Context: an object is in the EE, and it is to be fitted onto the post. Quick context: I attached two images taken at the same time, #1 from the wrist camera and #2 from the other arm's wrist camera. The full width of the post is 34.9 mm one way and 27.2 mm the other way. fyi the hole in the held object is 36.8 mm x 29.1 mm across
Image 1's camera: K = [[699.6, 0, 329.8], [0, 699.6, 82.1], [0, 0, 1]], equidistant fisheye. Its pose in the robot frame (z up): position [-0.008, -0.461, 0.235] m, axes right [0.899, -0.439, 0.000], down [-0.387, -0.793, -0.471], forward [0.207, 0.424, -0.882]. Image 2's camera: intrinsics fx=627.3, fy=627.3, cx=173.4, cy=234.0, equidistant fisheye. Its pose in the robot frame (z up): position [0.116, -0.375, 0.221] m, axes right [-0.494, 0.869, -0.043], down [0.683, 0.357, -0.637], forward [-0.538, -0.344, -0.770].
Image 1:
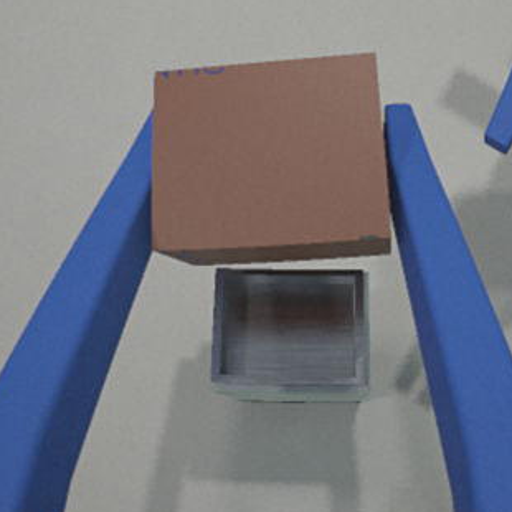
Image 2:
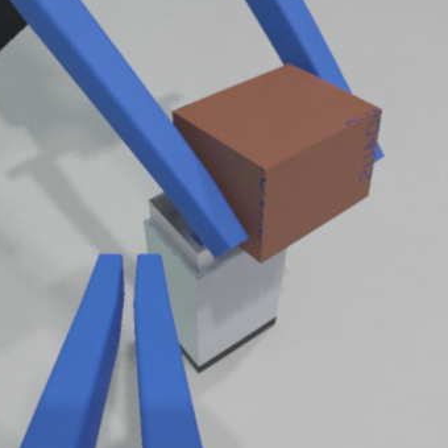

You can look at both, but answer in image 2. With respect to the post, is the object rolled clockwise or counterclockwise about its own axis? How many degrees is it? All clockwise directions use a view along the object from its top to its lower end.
3° counterclockwise

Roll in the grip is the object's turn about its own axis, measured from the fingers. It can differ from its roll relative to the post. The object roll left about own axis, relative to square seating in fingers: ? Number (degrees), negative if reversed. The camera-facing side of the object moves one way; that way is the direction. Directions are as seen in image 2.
-3

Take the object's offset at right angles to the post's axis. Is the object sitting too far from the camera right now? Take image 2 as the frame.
No

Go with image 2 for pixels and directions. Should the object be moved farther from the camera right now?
Yes

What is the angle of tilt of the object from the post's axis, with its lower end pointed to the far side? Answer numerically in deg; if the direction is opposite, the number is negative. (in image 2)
-9

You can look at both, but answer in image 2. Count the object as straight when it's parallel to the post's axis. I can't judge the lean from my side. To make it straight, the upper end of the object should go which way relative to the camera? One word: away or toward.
toward
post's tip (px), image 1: (288, 325)
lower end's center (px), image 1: (287, 183)
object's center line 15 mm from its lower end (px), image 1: (276, 167)
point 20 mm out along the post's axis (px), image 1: (282, 311)
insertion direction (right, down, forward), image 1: [0.00, 0.47, 0.88]
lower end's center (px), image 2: (274, 198)
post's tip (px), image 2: (217, 201)
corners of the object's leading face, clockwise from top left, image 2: (177, 200), (284, 146), (368, 197), (260, 264)
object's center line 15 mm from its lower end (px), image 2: (277, 151)
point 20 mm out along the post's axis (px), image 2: (217, 155)
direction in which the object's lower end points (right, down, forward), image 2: [0.05, 0.75, 0.66]
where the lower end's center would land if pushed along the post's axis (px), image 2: (267, 254)
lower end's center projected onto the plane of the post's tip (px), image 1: (293, 218)
